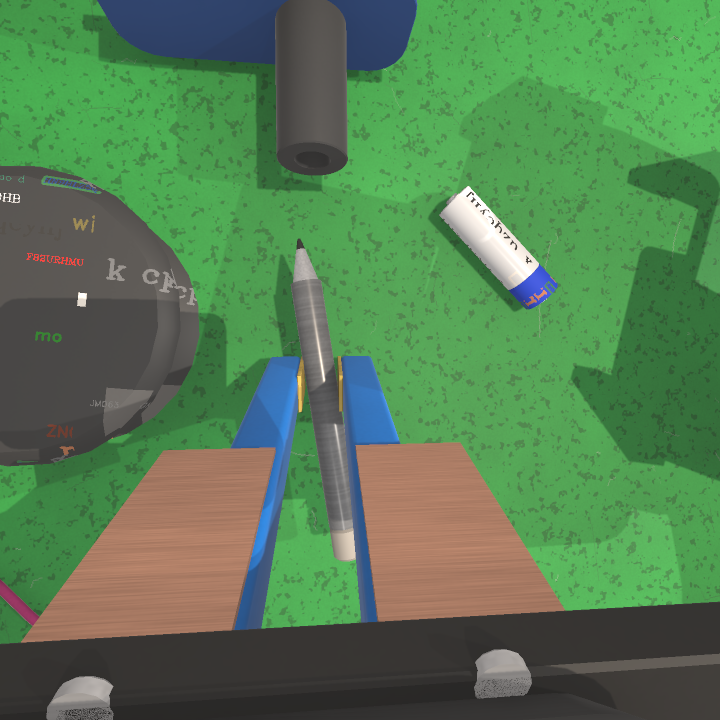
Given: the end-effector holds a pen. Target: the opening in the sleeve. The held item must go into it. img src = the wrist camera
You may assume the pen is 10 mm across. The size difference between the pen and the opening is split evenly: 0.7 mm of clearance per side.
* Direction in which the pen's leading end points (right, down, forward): [-0.16, -0.99, 0.00]
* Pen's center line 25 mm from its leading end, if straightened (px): (299, 315)
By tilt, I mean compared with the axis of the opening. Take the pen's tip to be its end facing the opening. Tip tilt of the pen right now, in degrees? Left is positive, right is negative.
+8.3°
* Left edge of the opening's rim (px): (294, 159)
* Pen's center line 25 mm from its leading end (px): (311, 314)
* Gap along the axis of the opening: 24 mm
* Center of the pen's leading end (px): (298, 238)
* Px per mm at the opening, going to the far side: 1.5
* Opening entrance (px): (312, 160)
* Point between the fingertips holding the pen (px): (321, 372)
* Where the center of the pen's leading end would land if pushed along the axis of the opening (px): (298, 165)
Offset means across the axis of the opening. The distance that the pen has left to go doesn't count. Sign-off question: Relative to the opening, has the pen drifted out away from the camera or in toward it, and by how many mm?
Out away from the camera, 4 mm
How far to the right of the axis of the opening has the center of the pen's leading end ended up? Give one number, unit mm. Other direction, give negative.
-5
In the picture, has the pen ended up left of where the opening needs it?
Yes
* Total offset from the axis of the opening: 6 mm
